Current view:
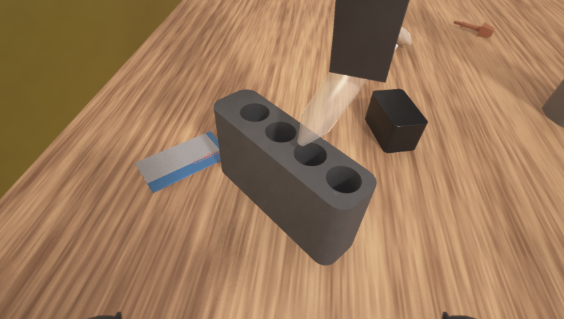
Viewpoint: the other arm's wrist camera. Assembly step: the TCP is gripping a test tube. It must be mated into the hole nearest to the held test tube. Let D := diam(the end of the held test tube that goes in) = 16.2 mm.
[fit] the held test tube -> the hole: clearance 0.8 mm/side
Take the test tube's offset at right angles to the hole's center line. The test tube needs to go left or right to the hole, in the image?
Right

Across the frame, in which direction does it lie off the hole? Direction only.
left

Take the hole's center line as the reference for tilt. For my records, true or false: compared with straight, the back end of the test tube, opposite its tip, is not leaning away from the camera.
False

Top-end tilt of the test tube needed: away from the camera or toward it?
The top end needs tilting 14° toward the camera.

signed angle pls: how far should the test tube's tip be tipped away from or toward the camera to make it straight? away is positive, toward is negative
+14°

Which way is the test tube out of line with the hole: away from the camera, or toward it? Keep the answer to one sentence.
It is out of line away from the camera.

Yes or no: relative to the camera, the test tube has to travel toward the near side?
Yes

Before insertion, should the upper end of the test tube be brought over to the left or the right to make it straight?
left

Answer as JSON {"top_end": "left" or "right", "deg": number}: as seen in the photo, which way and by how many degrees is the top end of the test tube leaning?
{"top_end": "right", "deg": 25}
